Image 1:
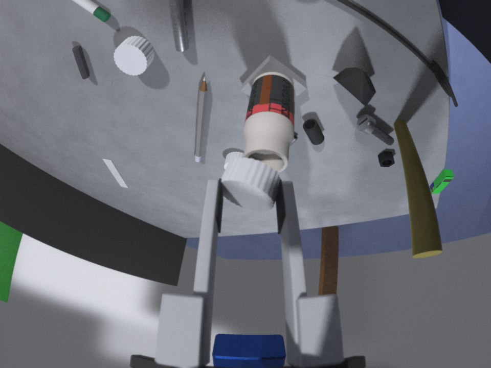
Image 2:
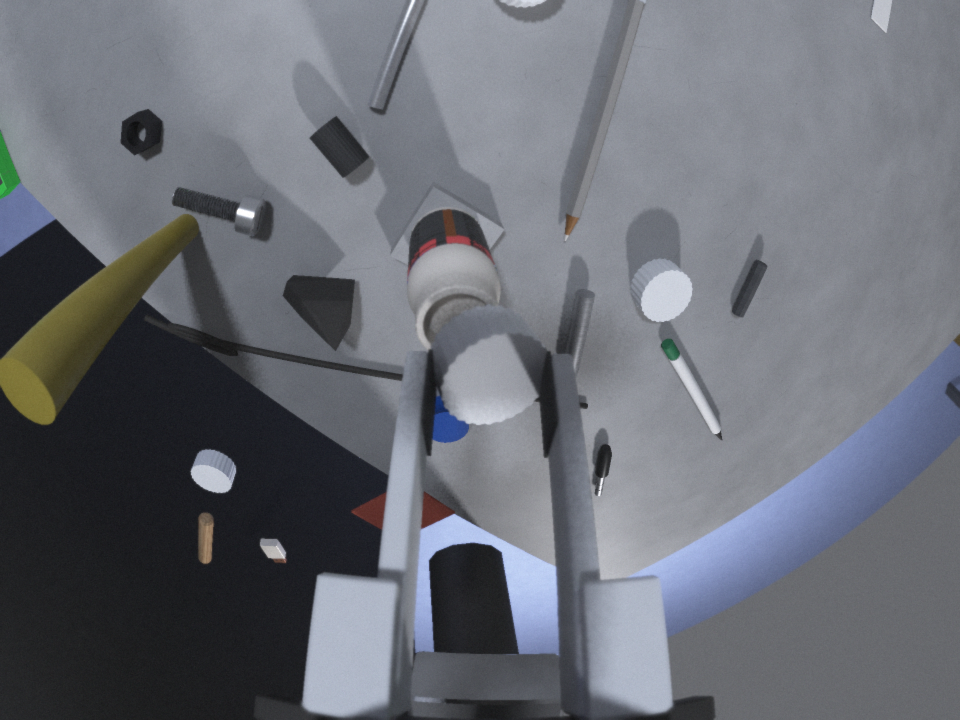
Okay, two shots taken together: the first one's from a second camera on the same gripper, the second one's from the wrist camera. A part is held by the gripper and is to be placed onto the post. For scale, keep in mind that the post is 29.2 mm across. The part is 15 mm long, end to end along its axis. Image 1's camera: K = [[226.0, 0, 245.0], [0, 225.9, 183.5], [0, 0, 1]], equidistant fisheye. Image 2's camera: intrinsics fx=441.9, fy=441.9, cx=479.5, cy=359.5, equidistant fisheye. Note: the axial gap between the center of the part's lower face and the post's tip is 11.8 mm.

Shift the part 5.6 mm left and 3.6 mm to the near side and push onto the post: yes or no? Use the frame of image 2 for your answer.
No. Swing the part's rear end 11° left and 3° to the near side, pivoting on its leading end. Then make that move, and slide it straight on.
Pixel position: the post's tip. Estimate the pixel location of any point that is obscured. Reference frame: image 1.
(265, 162)
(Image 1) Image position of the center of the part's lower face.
(253, 175)
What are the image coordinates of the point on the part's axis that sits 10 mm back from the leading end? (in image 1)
(248, 189)
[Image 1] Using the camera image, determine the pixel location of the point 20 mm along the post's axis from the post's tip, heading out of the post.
(262, 190)
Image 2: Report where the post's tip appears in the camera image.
(458, 325)
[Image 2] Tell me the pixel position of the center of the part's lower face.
(481, 351)
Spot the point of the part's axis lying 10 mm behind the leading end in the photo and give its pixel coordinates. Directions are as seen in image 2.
(491, 371)
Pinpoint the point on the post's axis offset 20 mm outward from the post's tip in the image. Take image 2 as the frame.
(464, 361)
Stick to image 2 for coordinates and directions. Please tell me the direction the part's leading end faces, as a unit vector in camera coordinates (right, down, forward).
[-0.31, -0.58, 0.75]
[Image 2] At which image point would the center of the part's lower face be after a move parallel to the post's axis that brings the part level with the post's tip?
(477, 331)
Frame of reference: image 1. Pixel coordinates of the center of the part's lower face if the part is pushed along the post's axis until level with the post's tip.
(256, 159)
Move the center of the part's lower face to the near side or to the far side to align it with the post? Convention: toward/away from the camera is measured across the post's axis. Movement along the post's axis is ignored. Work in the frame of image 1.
Far side
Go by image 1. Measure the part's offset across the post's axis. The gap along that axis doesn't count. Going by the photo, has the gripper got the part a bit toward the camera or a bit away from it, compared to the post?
A bit toward the camera, 2.8 mm.
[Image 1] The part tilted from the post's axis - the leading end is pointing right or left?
Right
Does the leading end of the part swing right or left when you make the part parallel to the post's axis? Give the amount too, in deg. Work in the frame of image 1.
11° left
